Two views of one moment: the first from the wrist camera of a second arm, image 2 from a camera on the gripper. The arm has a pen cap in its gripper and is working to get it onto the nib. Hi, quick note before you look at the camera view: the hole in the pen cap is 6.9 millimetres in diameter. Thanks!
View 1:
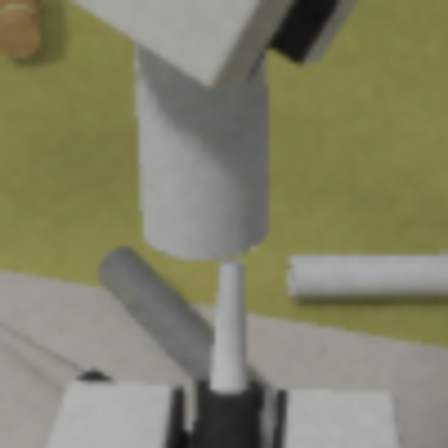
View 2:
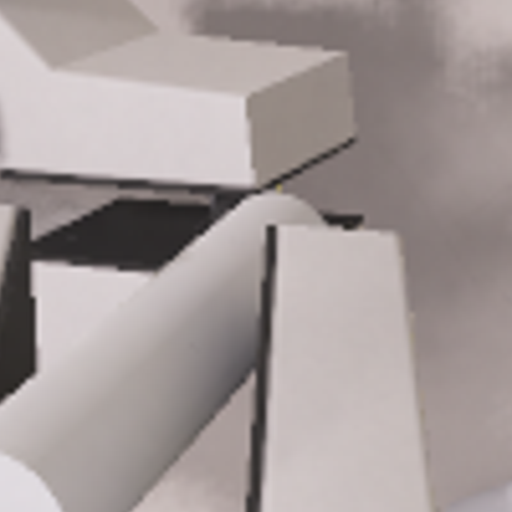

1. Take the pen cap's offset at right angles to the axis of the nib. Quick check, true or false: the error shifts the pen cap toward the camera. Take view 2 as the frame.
True
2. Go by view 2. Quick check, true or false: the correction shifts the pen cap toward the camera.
False
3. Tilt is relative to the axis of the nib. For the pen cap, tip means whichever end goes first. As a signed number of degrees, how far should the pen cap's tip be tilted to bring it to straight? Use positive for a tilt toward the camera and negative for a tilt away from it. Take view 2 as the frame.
-2°
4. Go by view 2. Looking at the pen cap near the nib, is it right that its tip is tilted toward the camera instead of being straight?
Yes
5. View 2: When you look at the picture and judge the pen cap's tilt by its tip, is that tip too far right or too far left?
The tip is too far right.
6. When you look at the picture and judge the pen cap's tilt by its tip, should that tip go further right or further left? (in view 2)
The tip should go further left.
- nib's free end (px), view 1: [232, 262]
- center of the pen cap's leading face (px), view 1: [206, 232]
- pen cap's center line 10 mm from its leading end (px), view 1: [203, 120]
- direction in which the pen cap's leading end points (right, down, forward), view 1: [0.00, 0.92, 0.40]
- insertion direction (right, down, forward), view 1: [-0.03, 0.99, 0.11]
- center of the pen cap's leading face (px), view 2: [278, 250]
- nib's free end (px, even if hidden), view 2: [234, 277]
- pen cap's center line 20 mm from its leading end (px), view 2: [195, 332]
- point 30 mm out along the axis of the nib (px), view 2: [215, 417]
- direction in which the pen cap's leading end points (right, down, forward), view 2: [0.32, -0.11, 0.94]
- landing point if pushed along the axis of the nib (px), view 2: [279, 245]
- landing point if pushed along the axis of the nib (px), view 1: [206, 251]
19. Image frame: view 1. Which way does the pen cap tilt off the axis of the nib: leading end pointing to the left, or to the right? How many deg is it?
2 degrees right
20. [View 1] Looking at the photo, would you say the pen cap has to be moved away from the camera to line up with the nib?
No
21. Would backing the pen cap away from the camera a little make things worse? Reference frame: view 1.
Yes
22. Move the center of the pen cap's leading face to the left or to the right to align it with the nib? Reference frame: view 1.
right
